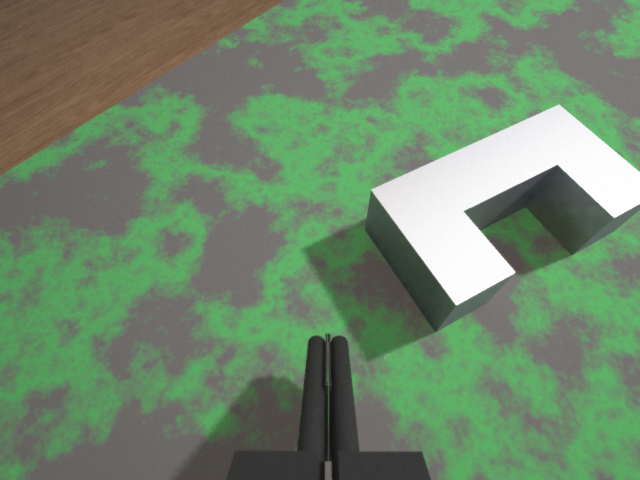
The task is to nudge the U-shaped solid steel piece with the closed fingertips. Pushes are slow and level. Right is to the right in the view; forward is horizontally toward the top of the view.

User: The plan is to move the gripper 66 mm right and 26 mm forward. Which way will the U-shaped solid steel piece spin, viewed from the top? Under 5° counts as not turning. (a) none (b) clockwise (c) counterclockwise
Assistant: c

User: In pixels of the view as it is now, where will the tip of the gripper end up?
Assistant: (511, 290)

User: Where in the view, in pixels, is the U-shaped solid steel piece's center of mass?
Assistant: (493, 204)

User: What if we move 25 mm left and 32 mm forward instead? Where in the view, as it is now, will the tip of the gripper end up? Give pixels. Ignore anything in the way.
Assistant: (259, 276)
